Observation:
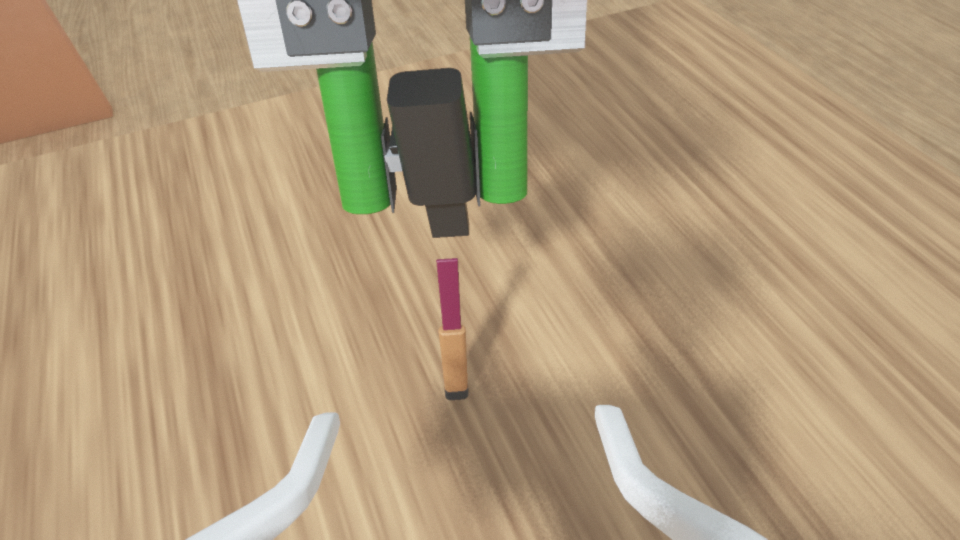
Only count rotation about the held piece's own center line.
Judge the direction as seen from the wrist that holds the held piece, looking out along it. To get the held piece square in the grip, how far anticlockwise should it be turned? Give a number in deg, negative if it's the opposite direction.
+5

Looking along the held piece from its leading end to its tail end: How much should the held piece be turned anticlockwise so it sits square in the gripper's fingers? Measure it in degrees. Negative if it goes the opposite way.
-5

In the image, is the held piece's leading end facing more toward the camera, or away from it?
Away

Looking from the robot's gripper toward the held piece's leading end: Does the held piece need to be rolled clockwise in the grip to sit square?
No

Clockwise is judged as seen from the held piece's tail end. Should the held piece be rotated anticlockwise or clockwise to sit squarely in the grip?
Anticlockwise
